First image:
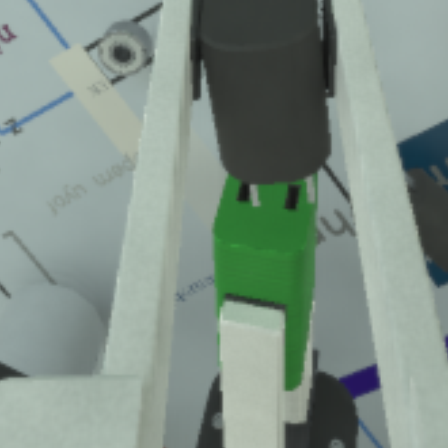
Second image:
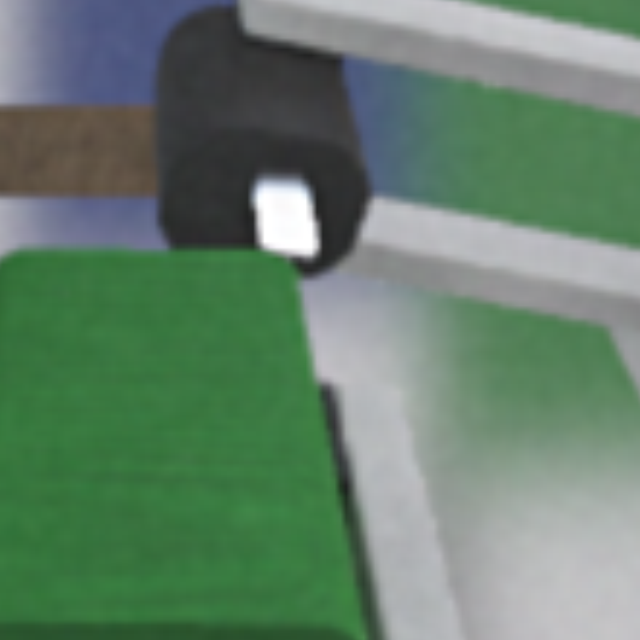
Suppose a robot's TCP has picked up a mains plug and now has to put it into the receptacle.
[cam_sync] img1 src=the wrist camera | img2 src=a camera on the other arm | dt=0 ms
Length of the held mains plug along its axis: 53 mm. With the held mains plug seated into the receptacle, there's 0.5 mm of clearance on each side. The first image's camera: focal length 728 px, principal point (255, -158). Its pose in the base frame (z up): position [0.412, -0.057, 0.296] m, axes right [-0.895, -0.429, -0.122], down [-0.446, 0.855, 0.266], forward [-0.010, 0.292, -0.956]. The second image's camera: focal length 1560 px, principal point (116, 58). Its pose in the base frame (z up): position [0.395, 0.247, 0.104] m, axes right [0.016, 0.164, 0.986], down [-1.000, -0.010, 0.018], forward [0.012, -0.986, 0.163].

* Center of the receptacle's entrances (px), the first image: (268, 192)
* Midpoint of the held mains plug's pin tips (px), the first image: (283, 193)
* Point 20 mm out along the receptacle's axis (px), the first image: (268, 136)
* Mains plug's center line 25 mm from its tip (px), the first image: (272, 109)
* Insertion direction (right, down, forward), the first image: [0.01, 0.91, 0.41]
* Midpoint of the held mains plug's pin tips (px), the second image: (276, 294)
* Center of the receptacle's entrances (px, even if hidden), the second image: (147, 342)
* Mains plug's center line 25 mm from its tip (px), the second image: (260, 179)
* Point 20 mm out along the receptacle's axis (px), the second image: (145, 248)
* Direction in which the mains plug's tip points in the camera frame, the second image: [0.00, 0.51, -0.86]
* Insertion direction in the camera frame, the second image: [-0.01, 0.41, -0.91]
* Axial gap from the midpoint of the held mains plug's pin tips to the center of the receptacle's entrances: 20.2 mm
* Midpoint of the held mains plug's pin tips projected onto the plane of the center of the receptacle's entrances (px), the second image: (292, 392)
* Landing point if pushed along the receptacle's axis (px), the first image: (283, 253)
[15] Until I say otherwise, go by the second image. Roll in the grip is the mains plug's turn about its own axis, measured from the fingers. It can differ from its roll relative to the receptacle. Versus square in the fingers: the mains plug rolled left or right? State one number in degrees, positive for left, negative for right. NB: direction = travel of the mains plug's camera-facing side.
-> 1.8
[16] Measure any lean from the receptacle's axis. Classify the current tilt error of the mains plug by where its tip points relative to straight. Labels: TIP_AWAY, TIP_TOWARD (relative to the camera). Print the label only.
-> TIP_AWAY
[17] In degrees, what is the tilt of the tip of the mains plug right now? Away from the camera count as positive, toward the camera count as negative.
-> +6.4°
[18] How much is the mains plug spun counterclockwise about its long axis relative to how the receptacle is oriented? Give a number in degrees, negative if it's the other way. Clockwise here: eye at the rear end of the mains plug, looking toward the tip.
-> 10.7
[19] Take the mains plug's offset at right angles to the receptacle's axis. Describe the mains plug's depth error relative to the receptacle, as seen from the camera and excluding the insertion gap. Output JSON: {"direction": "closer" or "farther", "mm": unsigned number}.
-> {"direction": "farther", "mm": 8.4}
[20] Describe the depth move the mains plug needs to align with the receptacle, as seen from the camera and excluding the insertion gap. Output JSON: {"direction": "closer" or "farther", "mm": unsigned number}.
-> {"direction": "closer", "mm": 8.4}
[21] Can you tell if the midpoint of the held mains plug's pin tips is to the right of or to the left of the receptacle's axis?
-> Right
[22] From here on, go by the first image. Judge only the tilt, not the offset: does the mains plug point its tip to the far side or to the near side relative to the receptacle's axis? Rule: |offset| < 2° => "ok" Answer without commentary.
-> ok
